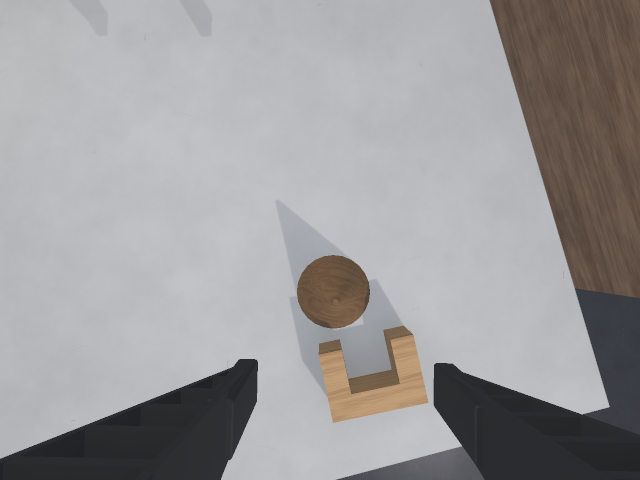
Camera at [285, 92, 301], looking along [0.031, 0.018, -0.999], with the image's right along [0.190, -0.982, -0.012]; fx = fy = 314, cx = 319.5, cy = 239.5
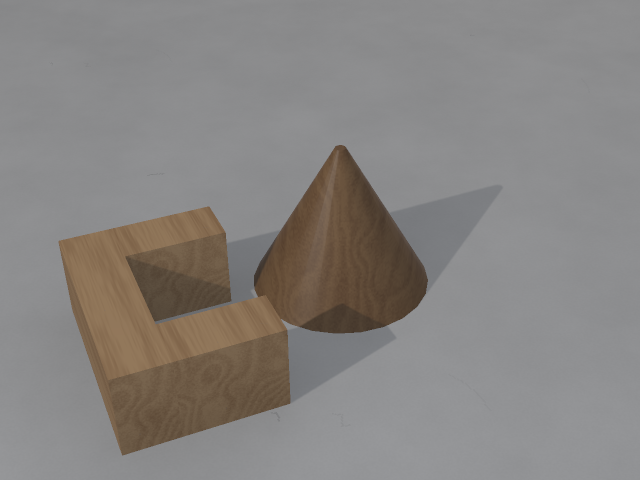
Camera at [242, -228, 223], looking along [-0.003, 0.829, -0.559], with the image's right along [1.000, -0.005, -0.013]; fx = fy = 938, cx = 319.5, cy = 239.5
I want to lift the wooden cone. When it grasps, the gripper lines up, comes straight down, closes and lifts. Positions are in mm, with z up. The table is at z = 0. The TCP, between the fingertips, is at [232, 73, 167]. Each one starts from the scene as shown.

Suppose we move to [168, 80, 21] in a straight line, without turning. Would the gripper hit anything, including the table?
Yes.

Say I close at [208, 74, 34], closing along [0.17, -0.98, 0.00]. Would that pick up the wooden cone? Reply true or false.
false
